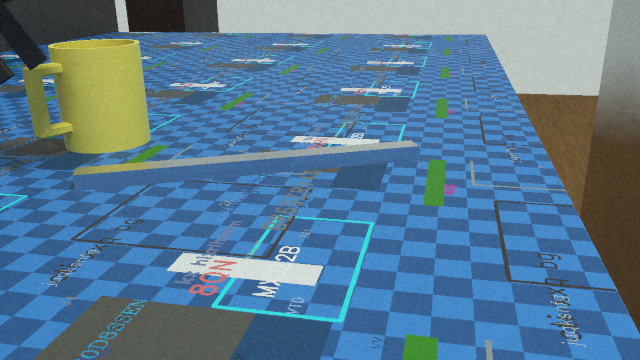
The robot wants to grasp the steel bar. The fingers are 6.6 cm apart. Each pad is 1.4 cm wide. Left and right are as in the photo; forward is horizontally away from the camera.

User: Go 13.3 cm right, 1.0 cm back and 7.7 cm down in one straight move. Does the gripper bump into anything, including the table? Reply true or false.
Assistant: false
